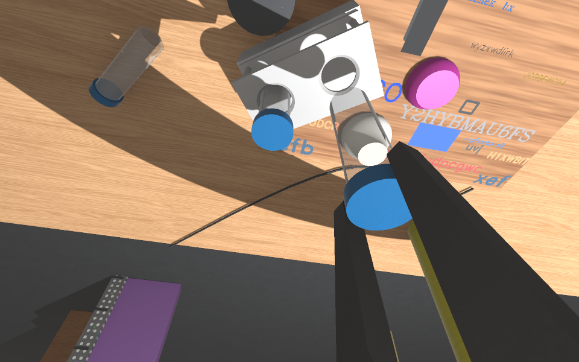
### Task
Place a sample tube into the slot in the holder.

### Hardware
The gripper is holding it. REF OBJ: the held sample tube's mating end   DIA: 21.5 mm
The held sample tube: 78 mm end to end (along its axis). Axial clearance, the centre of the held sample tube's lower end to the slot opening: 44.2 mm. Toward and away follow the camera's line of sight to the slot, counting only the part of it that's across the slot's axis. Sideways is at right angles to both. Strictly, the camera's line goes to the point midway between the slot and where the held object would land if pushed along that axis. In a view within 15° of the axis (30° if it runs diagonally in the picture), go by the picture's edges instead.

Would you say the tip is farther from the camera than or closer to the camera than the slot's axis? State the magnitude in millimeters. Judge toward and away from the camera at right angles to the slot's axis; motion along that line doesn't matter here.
Closer, 0.6 mm
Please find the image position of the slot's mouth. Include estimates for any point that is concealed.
(339, 76)
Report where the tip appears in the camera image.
(348, 105)
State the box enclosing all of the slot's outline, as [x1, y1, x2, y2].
[321, 57, 356, 93]
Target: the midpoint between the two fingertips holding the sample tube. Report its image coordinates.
(370, 181)
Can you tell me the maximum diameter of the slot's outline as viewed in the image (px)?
37 px
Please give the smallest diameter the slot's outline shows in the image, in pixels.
33 px
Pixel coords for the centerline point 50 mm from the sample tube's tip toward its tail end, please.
(367, 158)
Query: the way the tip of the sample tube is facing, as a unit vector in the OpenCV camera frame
[0.01, -0.66, 0.75]
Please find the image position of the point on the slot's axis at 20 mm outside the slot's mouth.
(343, 88)
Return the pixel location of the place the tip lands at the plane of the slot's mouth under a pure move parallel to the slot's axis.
(338, 75)
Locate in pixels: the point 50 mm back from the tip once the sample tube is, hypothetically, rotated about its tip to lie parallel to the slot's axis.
(366, 159)
